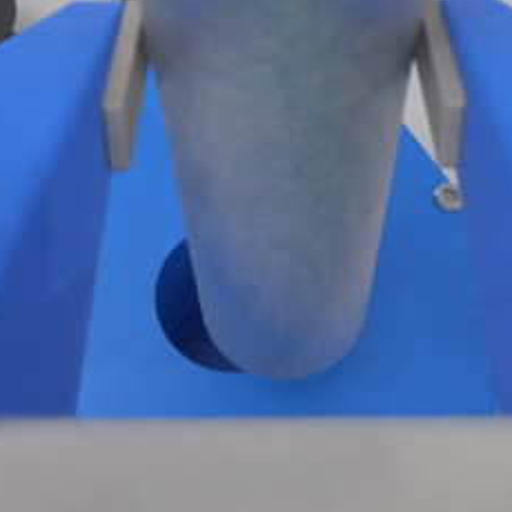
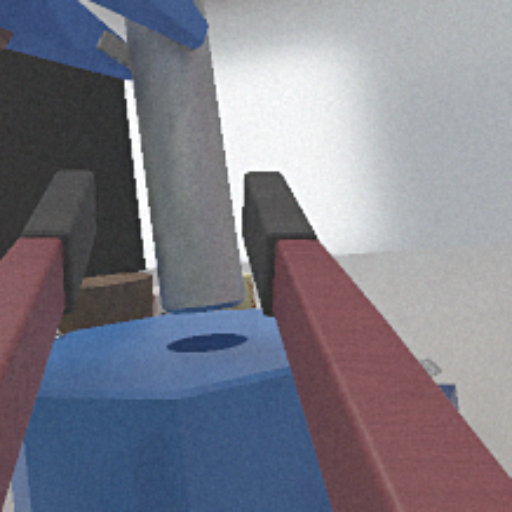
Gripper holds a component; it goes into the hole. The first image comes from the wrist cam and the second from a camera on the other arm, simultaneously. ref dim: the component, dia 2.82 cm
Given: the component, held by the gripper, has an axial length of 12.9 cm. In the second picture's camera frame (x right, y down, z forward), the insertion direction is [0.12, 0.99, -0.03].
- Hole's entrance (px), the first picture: (232, 295)
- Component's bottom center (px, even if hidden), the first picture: (283, 301)
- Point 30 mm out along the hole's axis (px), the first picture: (235, 237)
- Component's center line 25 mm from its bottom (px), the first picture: (283, 247)
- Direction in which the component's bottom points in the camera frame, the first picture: [0.03, 0.49, 0.87]
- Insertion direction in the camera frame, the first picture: [-0.03, 0.47, 0.88]
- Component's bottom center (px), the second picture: (204, 308)
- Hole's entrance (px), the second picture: (206, 342)
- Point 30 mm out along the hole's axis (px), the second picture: (196, 256)
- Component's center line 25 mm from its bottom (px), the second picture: (194, 233)
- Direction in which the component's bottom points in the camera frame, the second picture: [0.13, 0.99, -0.10]
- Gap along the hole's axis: 13 mm
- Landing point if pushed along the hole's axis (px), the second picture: (209, 348)
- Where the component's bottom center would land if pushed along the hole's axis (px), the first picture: (279, 323)
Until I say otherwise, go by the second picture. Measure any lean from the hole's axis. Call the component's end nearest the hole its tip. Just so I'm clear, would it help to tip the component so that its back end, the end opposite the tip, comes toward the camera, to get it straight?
Yes
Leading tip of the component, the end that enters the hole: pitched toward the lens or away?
Toward the lens
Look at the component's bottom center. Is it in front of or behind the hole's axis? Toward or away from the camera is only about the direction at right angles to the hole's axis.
In front
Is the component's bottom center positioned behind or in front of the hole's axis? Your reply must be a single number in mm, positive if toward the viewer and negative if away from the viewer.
10
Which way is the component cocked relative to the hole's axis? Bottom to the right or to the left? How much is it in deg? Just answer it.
Right, 1 degree
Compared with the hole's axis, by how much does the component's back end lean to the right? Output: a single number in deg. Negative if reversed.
-1
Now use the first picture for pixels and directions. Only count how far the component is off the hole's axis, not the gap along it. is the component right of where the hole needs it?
yes
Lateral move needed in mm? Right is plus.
-9 mm
